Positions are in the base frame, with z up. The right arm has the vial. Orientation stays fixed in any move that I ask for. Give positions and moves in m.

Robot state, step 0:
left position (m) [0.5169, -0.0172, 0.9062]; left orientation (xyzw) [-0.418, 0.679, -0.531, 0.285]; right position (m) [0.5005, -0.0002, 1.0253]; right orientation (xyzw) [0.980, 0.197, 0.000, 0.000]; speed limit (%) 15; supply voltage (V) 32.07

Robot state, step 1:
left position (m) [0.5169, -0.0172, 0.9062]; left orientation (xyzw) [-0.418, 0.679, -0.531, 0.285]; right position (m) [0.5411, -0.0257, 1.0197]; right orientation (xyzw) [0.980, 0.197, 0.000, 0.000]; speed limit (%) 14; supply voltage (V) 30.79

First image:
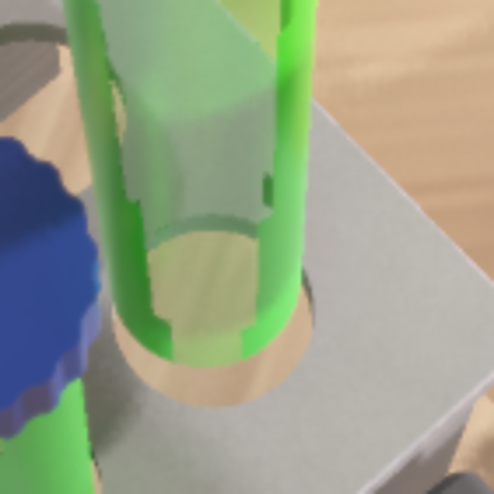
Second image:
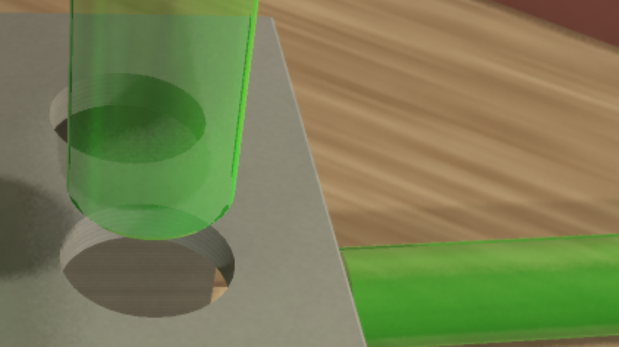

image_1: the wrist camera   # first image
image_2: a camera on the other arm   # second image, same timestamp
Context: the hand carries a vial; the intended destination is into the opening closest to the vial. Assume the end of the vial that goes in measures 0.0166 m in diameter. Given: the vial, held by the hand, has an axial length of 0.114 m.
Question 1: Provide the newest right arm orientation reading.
[0.980, 0.197, 0.000, 0.000]
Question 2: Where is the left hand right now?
[0.5169, -0.0172, 0.9062]
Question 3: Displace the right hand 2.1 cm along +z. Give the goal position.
[0.5411, -0.0257, 1.0407]
